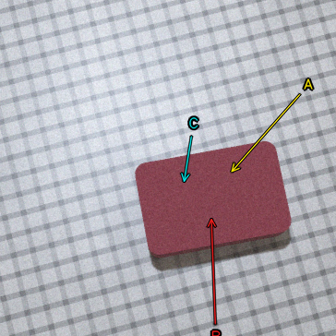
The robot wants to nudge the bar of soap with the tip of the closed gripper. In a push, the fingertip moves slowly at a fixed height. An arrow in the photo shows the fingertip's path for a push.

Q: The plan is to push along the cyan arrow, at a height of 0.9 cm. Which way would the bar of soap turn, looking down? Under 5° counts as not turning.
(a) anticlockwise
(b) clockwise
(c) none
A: a
